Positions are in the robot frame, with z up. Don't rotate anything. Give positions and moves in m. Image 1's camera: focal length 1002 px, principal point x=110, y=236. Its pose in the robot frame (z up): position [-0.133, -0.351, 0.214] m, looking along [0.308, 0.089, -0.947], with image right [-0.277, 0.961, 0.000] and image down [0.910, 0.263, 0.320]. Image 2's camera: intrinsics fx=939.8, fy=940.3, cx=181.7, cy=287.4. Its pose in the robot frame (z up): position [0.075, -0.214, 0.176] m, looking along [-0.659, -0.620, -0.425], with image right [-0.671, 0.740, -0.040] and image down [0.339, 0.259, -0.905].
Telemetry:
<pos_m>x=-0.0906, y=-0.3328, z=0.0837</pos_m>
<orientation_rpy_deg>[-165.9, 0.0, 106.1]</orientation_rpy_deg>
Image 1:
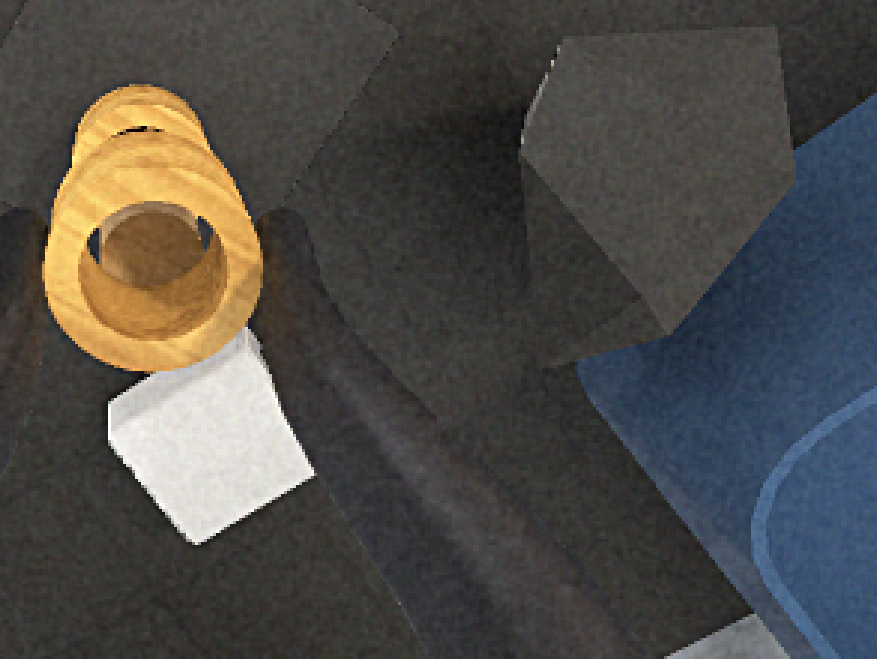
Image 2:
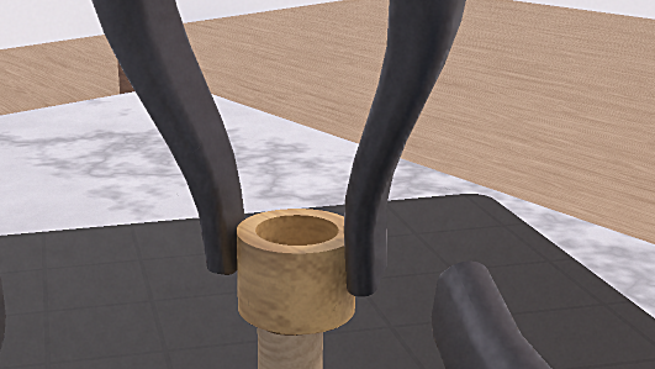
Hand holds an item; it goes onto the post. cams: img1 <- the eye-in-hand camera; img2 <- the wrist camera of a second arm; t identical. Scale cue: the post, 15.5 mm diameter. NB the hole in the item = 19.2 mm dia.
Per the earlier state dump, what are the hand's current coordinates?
x=-0.0906, y=-0.3328, z=0.0837
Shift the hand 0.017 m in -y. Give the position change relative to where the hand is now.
x=0.0000, y=-0.0170, z=0.0000
